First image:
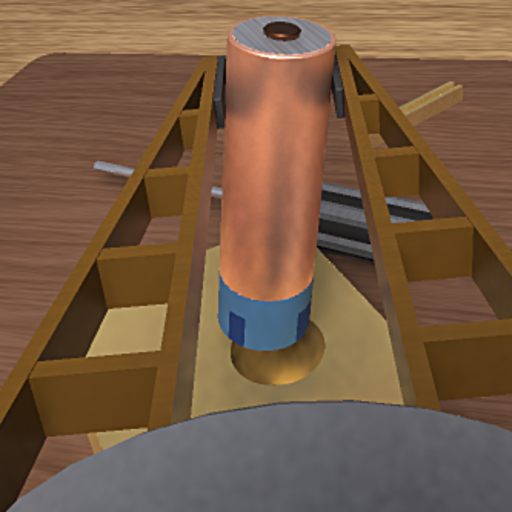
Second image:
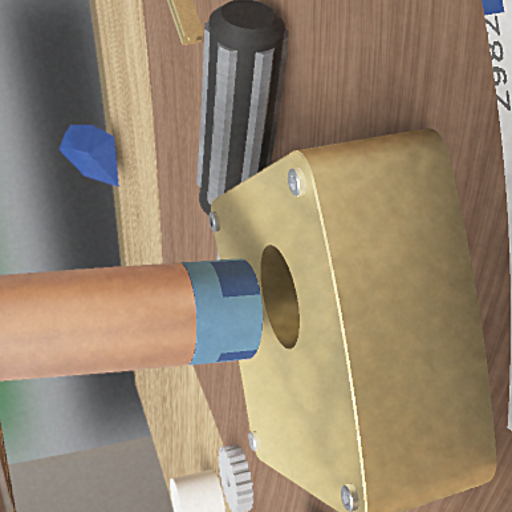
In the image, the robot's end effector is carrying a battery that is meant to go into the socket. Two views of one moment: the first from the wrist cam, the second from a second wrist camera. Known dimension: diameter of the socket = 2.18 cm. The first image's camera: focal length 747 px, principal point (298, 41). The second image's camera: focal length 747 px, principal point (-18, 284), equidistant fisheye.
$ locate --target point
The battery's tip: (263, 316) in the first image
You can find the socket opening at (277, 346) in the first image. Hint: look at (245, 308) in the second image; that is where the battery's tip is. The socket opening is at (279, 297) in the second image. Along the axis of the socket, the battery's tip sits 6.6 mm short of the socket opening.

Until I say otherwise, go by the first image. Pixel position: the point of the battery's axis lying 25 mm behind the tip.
(269, 226)
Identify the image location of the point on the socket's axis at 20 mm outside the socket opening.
(270, 277)
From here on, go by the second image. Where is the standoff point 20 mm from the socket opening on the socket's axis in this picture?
(187, 316)
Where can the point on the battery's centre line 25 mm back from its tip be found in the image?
(129, 318)
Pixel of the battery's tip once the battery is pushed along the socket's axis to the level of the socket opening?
(274, 302)
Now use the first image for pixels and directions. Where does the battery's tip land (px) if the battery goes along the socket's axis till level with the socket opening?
(266, 338)
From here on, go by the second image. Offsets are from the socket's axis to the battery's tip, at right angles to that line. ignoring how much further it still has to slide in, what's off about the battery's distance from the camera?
it's too far
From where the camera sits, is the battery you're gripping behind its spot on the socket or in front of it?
Behind
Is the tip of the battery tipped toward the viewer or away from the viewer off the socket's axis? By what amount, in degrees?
4.2 degrees away
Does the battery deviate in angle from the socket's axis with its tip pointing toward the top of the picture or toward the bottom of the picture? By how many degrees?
6.9 degrees down
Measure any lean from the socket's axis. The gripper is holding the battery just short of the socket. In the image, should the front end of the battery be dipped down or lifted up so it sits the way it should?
up
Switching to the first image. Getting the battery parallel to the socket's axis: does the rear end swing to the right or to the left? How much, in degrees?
8.0 degrees left
